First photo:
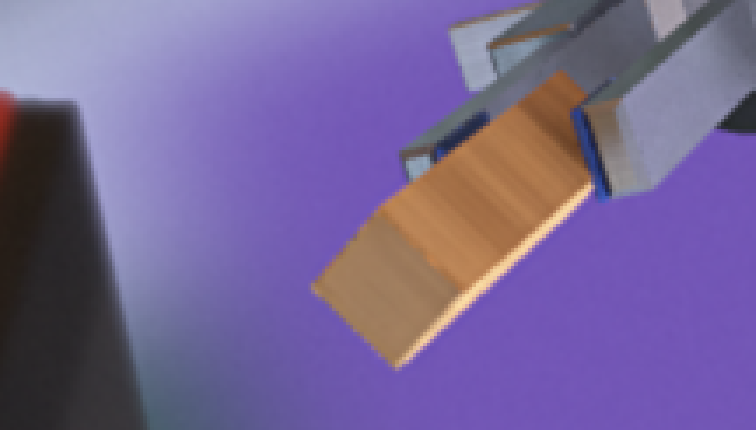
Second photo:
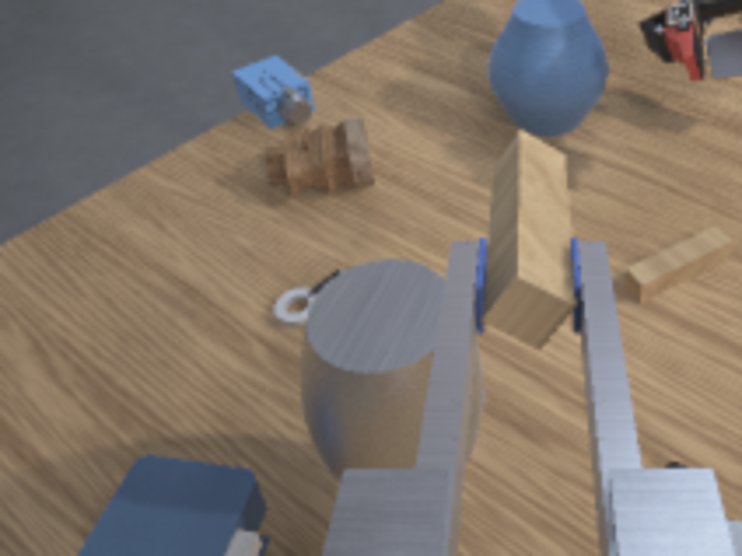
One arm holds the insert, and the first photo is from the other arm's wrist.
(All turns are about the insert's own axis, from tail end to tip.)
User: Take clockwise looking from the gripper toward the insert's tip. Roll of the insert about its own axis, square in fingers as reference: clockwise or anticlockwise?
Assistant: clockwise
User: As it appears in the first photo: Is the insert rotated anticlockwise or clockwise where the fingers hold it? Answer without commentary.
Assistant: anticlockwise
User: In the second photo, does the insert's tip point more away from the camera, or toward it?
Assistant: away
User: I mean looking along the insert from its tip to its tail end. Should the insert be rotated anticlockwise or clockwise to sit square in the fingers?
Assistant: clockwise
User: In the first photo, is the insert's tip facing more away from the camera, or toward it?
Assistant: toward
